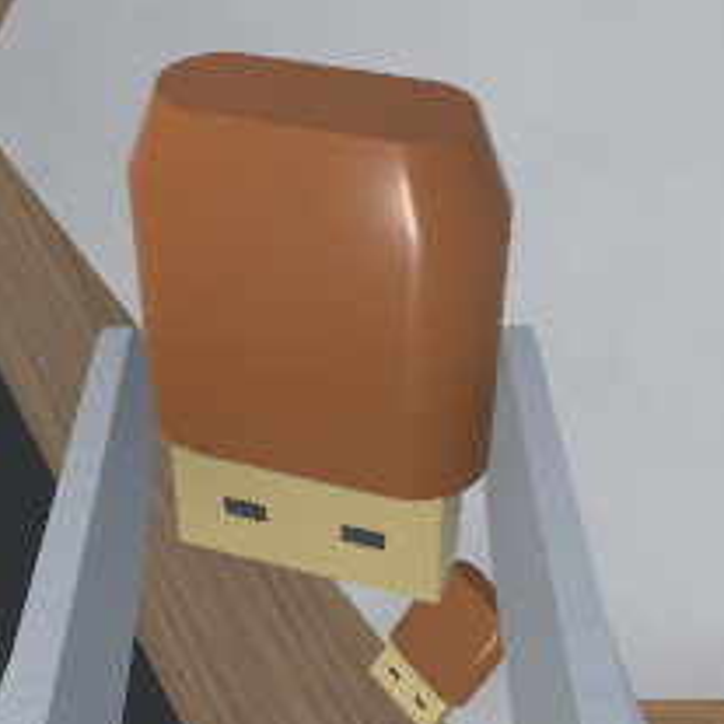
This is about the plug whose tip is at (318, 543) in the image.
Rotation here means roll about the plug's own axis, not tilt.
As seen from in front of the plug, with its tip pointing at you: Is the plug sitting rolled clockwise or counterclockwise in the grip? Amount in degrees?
Counterclockwise, 18°

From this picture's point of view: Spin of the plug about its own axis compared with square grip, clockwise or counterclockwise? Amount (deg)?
Clockwise, 18°
